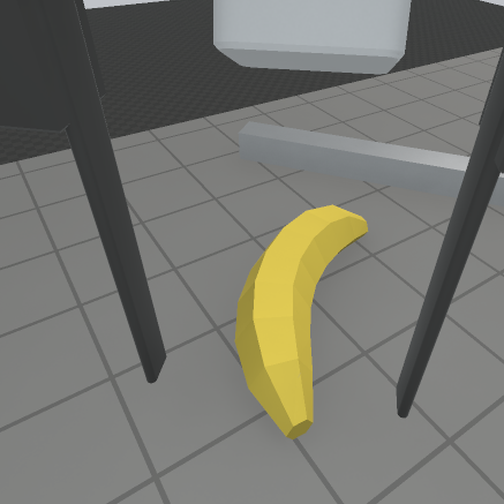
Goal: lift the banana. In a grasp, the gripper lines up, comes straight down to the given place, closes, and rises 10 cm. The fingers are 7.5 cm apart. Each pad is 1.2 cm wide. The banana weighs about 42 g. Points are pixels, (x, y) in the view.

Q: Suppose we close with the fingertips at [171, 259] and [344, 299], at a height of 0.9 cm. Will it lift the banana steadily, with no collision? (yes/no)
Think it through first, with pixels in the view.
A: Way in: clear.
The fingers overlap it by 1.5 cm from their tips.
Width at the pads: 2.7 cm
Once gripped, the pads press on it head-on.
Weight: about 42 g
Center of mass: [295, 282], 0.5 cm horizontally from the middle of where it's gripped
The pads can hold that.
Answer: yes
